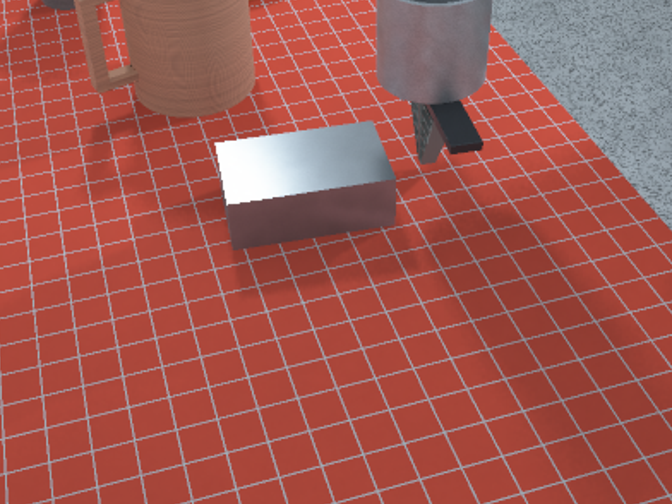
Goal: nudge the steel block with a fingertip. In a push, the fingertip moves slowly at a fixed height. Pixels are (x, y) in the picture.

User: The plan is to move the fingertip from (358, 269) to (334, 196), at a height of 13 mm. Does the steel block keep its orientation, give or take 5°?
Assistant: No.
